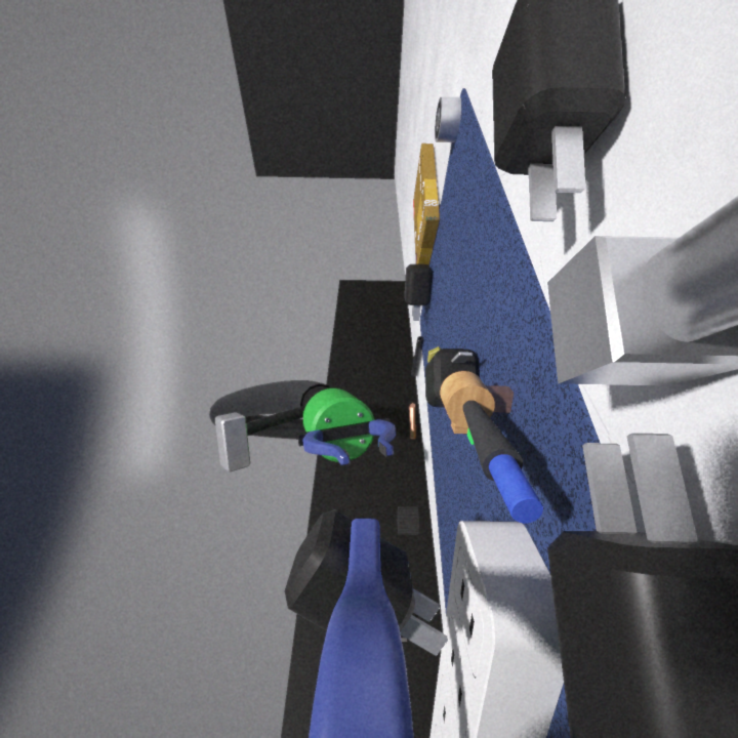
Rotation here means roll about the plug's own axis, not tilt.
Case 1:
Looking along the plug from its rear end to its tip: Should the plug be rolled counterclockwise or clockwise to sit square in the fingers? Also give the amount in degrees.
Clockwise, 16 degrees
